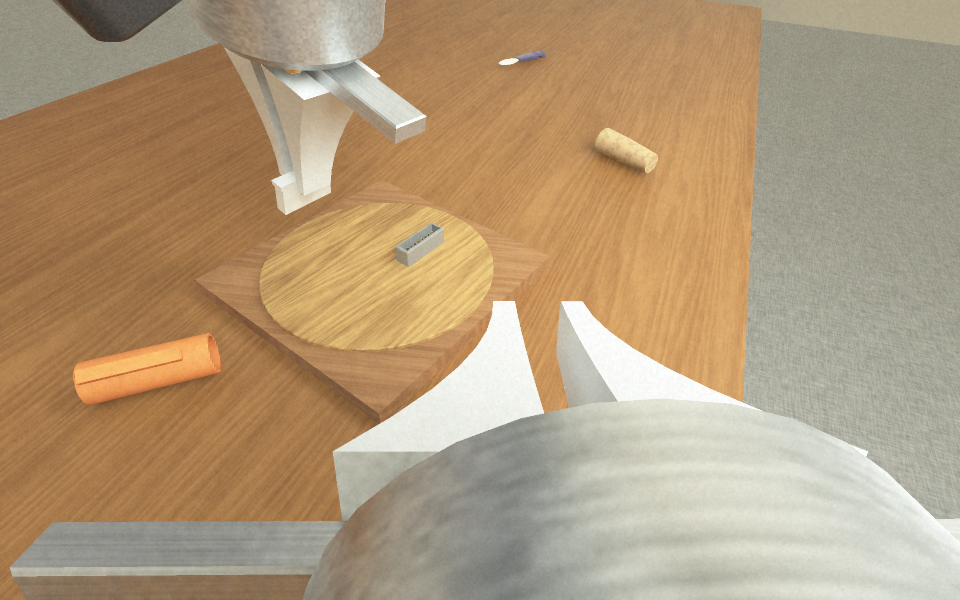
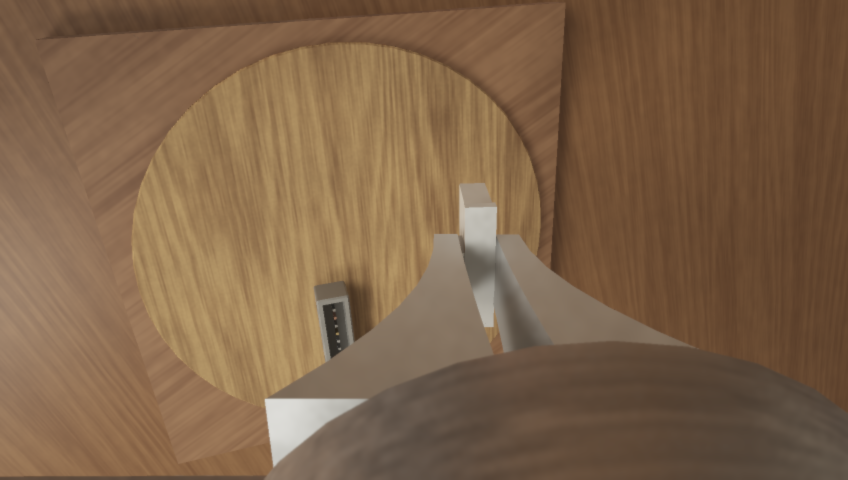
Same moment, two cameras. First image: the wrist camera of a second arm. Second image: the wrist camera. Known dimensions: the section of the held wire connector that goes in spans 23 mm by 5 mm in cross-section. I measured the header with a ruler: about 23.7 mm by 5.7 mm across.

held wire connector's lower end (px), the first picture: [305, 200]
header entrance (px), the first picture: [419, 236]
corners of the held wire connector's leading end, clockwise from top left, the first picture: [277, 208], [323, 186], [330, 193], [285, 215]
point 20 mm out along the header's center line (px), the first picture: [417, 200]
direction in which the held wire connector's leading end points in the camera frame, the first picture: [-0.22, 0.59, 0.78]
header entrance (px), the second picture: [338, 340]
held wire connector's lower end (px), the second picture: [471, 235]
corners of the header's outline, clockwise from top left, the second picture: [322, 305], [344, 301], [353, 373], [333, 378]
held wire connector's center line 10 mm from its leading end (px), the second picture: [476, 257]
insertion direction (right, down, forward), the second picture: [-0.27, -0.41, 0.87]
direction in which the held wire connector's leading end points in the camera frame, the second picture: [-0.02, -0.42, 0.91]
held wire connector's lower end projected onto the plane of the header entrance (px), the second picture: [434, 192]
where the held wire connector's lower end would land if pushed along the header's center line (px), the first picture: [317, 251]
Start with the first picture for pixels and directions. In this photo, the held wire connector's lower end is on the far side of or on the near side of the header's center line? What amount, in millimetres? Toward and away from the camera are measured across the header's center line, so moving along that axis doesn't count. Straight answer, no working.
1.5 mm to the near side
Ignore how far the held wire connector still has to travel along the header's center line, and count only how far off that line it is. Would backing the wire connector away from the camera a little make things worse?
No
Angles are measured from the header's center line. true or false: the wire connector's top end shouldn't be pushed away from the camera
false
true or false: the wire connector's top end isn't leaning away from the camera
true
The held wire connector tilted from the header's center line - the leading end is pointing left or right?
left
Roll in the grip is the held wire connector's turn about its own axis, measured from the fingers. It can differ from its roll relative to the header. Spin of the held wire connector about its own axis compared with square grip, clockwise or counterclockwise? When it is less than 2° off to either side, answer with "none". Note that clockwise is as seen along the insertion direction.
counterclockwise
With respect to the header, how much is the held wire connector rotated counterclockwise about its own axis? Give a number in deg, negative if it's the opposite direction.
-1.4
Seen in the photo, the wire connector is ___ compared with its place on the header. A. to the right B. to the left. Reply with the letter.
B
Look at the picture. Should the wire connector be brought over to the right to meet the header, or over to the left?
right
